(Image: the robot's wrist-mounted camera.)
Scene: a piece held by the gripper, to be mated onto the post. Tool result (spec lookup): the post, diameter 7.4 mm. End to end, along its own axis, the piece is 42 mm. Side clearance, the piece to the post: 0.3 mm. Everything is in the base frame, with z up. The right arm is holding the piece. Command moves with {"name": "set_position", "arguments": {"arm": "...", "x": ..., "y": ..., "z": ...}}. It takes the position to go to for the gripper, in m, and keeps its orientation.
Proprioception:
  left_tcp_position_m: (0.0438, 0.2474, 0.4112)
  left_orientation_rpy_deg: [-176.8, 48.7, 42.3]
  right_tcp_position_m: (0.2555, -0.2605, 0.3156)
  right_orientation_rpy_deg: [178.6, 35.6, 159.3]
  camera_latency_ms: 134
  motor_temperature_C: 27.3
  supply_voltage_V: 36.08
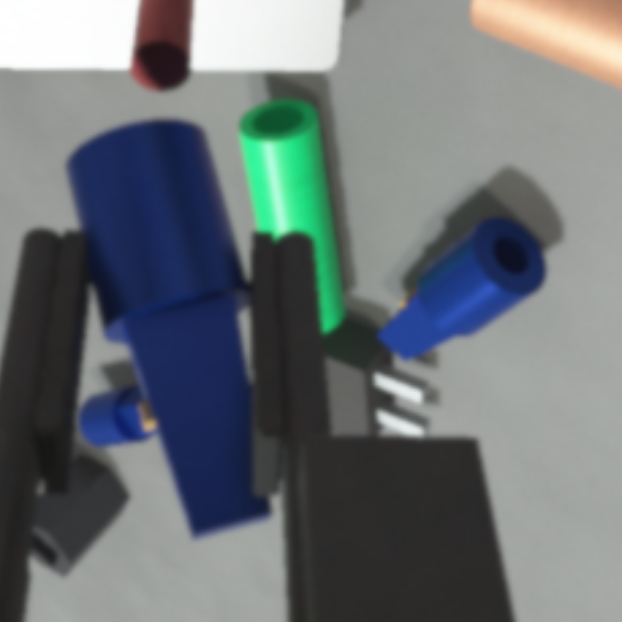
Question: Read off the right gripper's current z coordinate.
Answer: 0.3156 m
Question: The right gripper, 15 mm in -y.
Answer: {"name": "set_position", "arguments": {"arm": "right", "x": 0.2555, "y": -0.2755, "z": 0.3156}}
